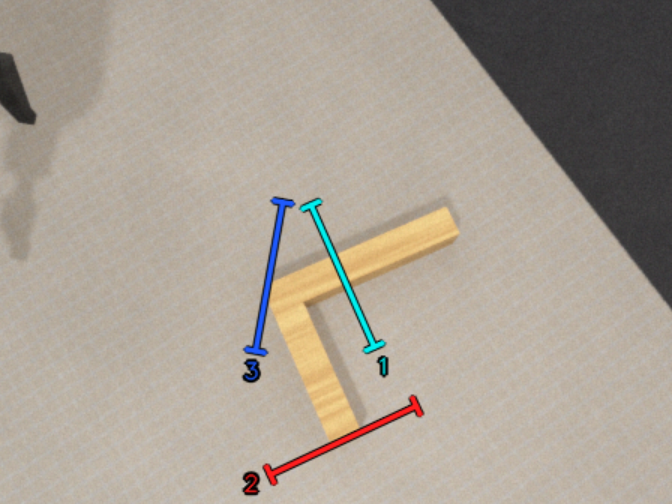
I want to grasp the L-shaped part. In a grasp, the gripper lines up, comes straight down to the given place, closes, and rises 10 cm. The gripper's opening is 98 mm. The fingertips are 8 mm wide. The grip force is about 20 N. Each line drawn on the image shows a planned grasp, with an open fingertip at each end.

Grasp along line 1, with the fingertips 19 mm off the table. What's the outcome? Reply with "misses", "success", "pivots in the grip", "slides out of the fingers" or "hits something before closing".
success
